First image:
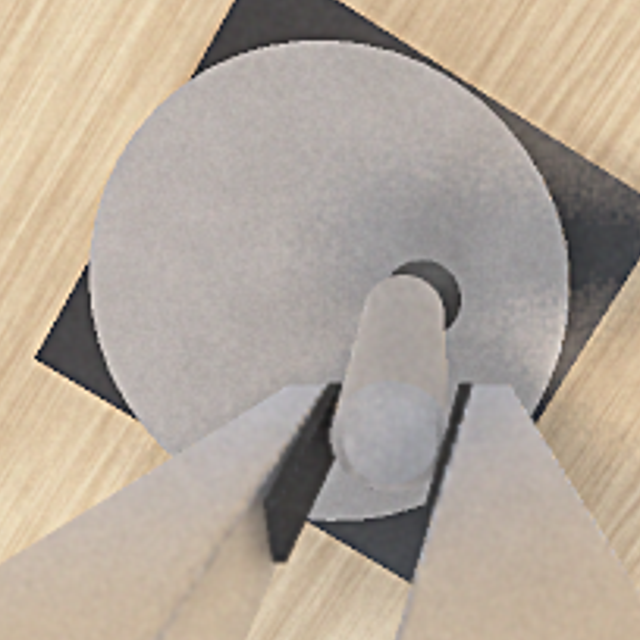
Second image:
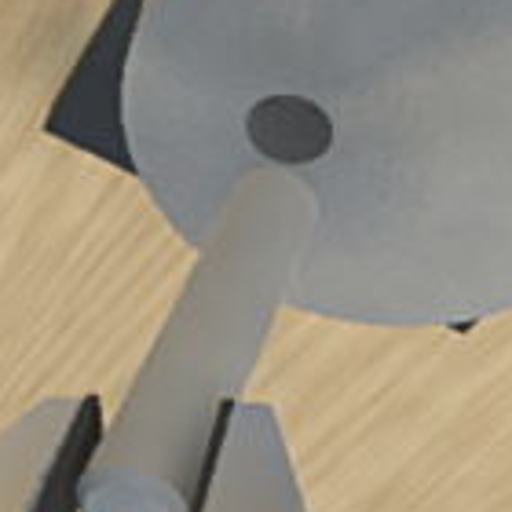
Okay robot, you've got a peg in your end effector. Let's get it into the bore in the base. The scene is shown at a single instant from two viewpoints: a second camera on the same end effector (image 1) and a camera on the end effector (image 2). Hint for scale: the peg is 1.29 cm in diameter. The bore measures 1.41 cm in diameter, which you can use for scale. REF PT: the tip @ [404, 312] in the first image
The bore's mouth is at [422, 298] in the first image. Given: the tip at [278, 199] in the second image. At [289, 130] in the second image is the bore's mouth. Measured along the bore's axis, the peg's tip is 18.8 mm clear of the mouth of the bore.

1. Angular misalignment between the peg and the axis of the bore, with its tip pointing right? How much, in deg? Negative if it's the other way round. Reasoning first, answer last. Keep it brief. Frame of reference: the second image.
Tip at [278, 199]
50 mm back along its center line: [179, 408]
If it were straight, that would be at [240, 457]
The difference has a component of 66.3 px left
At about 8.2 px/mm, that's 66.3 / 8.2 = 8.1 mm
Its back end leans asin(8.1 / 50) = 9° that way, so its tip points right
So: 9
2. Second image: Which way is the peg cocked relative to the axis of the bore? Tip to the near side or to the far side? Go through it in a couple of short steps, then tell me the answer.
Tip at [278, 199]
50 mm back along its center line: [179, 408]
If it were straight, that would be at [240, 457]
The difference has a component of 33.5 px to the near side
At about 4.95 px/mm, that's 33.5 / 4.95 = 6.8 mm
Its back end leans asin(6.8 / 50) = 8° that way, so its tip points to the far side
So: far side
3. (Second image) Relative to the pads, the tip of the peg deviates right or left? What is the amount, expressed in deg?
8° right
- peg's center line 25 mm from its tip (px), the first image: [400, 347]
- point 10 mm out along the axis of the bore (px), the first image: [413, 300]
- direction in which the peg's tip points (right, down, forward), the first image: [-0.14, -0.30, 0.94]
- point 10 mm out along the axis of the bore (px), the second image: [283, 169]
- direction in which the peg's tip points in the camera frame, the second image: [0.09, -0.63, 0.77]
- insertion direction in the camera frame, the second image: [-0.03, -0.76, 0.65]
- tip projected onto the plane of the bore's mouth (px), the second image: [290, 122]
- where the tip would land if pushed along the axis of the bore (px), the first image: [421, 307]
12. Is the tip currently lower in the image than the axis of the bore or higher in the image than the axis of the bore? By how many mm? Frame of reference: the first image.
1.5 mm lower
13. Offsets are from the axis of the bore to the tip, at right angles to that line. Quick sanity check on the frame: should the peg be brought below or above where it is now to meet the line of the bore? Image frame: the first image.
Above
